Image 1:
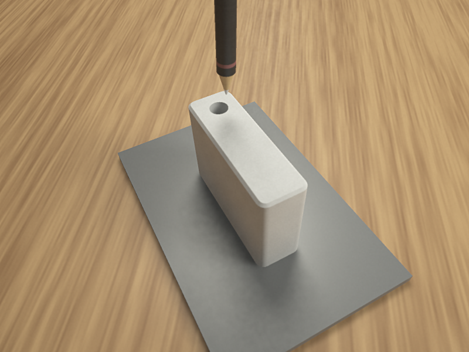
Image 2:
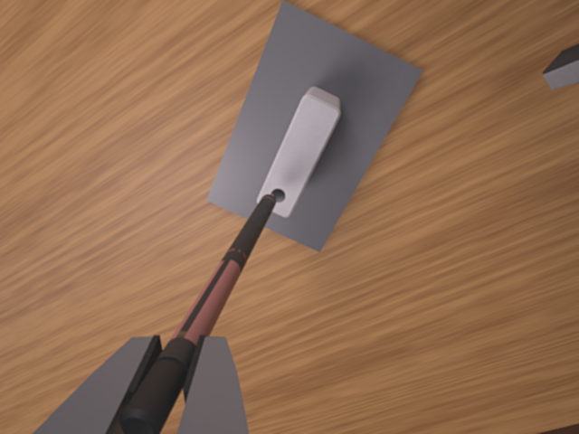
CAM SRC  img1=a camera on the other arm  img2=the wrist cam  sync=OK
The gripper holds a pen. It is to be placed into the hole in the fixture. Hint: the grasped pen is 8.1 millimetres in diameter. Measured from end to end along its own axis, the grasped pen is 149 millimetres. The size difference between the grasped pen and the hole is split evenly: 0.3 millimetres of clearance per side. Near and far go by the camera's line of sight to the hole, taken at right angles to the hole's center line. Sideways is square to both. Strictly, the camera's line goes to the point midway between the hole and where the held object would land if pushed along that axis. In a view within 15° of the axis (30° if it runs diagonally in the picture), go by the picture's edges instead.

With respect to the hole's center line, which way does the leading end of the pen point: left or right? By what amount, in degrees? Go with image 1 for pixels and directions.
left, 3°
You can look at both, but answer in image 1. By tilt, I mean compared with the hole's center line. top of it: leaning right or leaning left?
right
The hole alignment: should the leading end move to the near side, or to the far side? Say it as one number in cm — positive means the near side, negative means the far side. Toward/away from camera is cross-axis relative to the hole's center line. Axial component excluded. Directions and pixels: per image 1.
-0.10
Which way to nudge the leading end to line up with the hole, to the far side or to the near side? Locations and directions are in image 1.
far side
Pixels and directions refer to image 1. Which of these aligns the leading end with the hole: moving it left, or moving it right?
left
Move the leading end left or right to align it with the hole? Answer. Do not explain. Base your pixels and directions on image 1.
left
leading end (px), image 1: (226, 94)
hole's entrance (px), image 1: (218, 108)
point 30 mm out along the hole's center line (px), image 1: (213, 48)
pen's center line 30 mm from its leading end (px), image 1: (225, 30)
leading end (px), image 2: (272, 194)
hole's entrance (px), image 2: (278, 195)
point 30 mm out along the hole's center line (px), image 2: (269, 216)
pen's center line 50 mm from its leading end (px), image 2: (252, 228)
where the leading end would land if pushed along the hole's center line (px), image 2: (274, 189)
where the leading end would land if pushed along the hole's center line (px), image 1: (227, 108)
